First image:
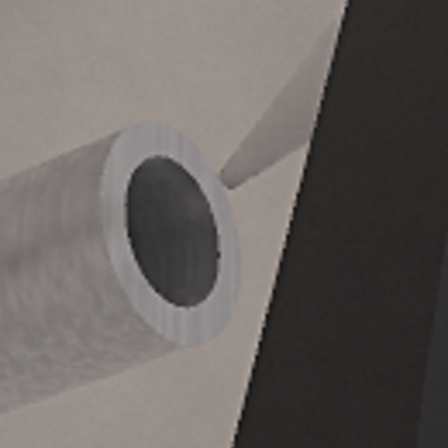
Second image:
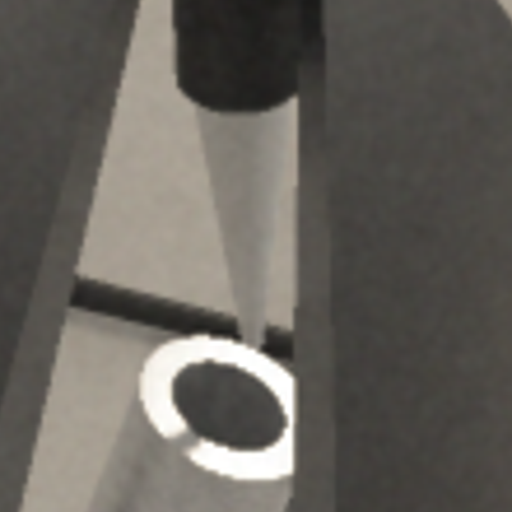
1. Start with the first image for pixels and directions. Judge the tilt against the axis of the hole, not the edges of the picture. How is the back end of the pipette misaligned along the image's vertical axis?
Tilted up
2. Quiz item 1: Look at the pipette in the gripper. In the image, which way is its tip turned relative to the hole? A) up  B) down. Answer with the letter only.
B
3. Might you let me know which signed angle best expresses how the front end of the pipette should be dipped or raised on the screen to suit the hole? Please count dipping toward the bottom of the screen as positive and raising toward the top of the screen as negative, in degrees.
-14°
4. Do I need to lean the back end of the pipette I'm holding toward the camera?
No.
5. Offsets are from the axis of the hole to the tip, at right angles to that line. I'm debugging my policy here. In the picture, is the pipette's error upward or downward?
Upward
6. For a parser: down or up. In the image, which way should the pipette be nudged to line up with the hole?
down
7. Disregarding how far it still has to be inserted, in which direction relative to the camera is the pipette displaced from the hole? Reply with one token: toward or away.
away
